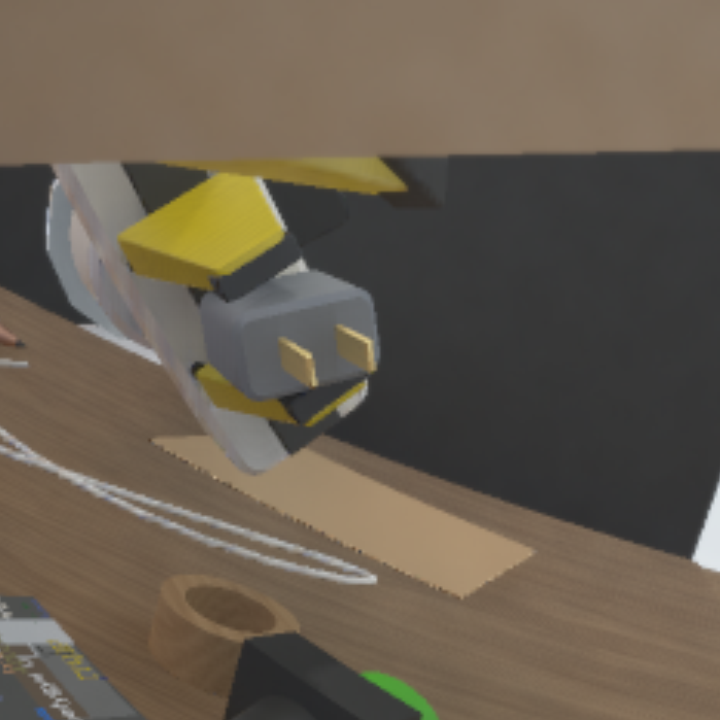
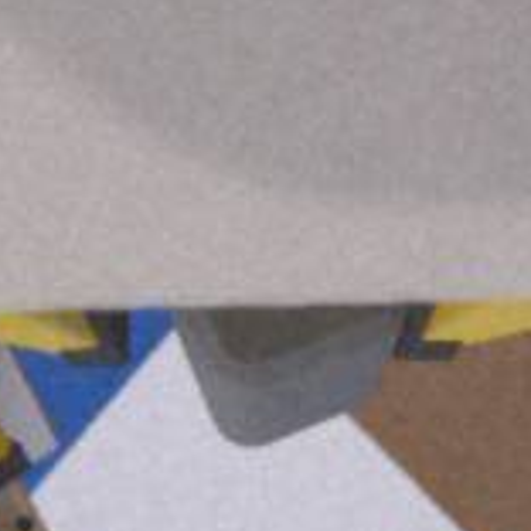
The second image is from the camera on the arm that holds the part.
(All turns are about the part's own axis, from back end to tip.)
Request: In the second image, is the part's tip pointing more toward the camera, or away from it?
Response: Away
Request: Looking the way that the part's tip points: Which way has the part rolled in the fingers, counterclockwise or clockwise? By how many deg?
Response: 21.4 degrees counterclockwise
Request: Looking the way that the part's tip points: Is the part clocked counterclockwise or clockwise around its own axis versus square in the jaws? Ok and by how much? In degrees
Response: 21.4 degrees counterclockwise
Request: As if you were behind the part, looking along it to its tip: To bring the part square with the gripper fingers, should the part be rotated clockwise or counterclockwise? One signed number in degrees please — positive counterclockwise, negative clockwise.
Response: -21.4
